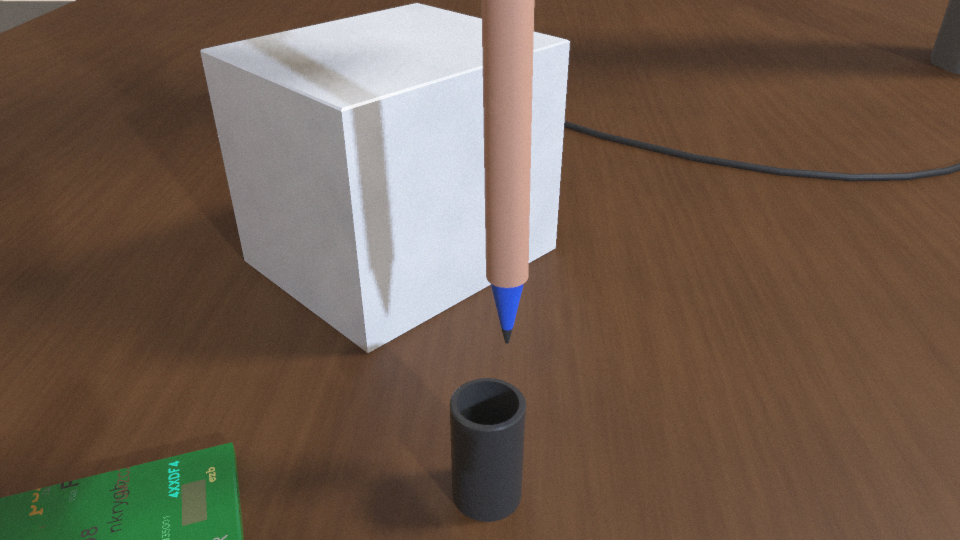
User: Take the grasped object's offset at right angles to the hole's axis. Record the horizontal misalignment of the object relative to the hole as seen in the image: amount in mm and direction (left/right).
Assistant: 4 mm right

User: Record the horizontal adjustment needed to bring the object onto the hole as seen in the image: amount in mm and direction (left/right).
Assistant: 4 mm left

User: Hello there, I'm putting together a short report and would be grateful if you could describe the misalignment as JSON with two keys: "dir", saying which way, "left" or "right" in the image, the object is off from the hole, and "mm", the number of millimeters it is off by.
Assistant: {"dir": "right", "mm": 4}

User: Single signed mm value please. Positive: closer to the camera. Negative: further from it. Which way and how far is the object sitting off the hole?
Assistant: -11
